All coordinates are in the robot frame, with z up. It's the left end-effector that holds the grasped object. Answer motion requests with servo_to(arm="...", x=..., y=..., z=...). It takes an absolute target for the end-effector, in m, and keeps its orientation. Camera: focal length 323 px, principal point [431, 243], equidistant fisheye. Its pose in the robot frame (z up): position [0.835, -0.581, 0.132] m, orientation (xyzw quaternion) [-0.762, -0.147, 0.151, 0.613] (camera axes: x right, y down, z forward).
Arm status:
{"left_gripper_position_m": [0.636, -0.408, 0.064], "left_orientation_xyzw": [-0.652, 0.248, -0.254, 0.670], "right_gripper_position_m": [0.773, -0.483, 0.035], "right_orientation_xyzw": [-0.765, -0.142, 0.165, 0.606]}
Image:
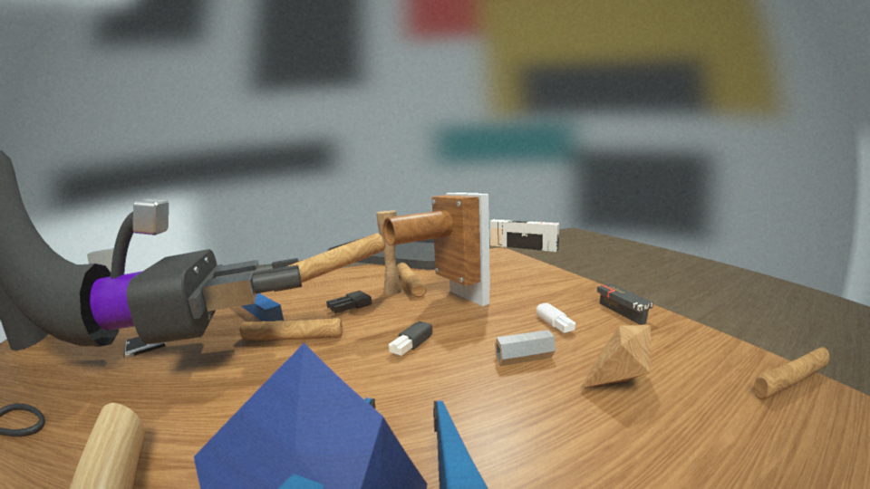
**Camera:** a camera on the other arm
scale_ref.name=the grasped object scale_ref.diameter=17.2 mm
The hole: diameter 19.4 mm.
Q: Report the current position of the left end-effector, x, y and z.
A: [0.636, -0.408, 0.064]
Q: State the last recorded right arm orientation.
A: [-0.765, -0.142, 0.165, 0.606]
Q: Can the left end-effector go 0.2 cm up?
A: servo_to(arm="left", x=0.636, y=-0.408, z=0.066)
